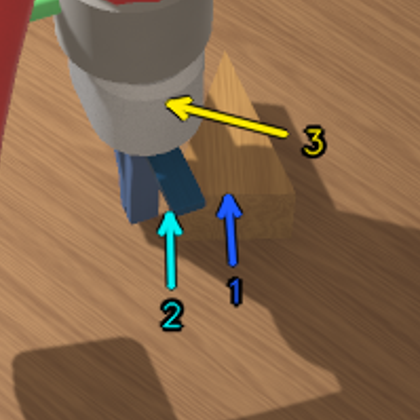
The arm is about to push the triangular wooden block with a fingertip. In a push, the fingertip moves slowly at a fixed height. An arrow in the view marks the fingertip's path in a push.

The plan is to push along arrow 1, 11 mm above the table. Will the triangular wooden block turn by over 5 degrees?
No
